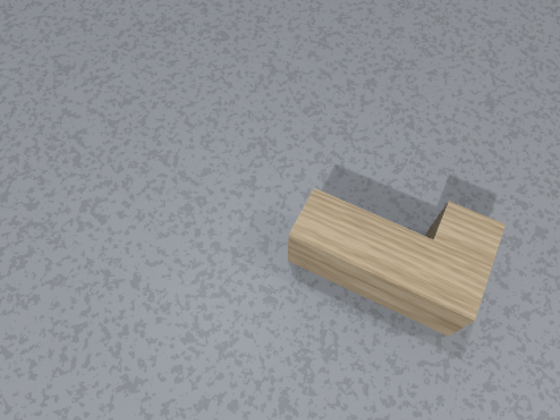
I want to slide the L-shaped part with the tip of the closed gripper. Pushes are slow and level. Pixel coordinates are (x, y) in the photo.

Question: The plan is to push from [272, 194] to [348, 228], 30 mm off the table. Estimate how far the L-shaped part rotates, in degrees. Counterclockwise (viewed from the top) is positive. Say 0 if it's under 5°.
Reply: 0
